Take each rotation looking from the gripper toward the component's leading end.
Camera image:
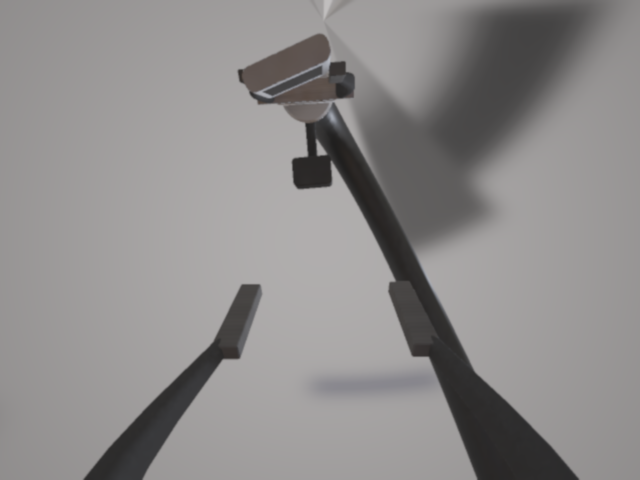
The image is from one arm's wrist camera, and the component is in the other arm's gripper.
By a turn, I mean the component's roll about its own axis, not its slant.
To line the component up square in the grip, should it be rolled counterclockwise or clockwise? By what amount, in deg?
counterclockwise, 16.7 deg
